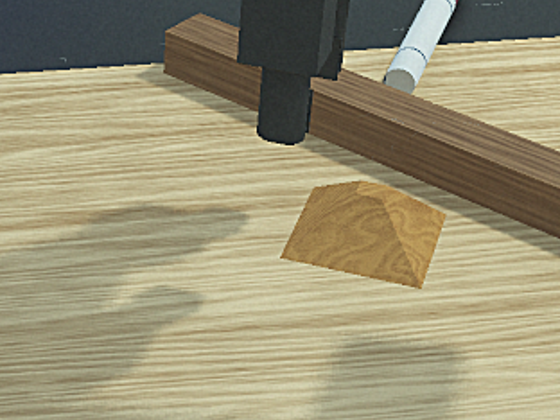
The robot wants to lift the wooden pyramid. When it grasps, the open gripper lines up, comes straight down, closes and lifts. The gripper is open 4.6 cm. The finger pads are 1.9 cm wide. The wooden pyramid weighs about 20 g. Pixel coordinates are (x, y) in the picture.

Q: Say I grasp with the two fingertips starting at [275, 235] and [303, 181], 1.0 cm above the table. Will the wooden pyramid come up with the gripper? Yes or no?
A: No
